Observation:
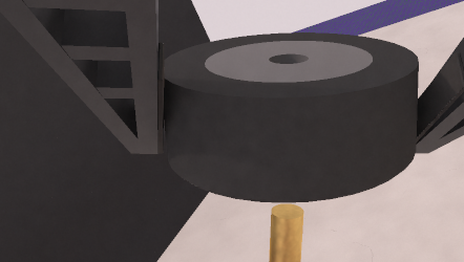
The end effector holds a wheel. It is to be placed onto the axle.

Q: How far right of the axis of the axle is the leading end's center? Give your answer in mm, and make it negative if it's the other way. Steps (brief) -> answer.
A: Leading end at (291, 147), axle at (287, 211)
Gap along the axis ≈ 12.2 mm
Pushed straight on, it lands at (288, 211)
Its miss has a component of 0.5 px right
Scale that way ≈ 5.56 px/mm
Offset = 0.5 / 5.56 = 0.1 mm
Answer: 0.1
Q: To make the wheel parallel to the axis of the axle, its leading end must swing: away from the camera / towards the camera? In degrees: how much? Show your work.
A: Leading end at (291, 147)
10 mm back along its center line: (289, 93)
If it were straight, that would be at (294, 93)
The difference has a component of 0.3 px towards the camera
At about 1.67 px/mm, that's 0.3 / 1.67 = 0.2 mm
Its rear end leans asin(0.2 / 10) = 1° that way, so its leading end points away from the camera
Answer: towards, 1°
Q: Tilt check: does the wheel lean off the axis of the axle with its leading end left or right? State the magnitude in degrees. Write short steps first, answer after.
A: Leading end at (291, 147)
10 mm back along its center line: (289, 93)
If it were straight, that would be at (294, 93)
The difference has a component of 4.6 px left
At about 5.89 px/mm, that's 4.6 / 5.89 = 0.8 mm
Its rear end leans asin(0.8 / 10) = 5° that way, so its leading end points right
Answer: right, 5°
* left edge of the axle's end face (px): (271, 210)
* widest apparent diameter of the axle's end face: 32 px
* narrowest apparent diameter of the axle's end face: 15 px
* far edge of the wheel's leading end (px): (293, 108)
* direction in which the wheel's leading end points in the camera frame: [0.03, 0.96, 0.29]
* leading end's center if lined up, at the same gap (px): (290, 147)
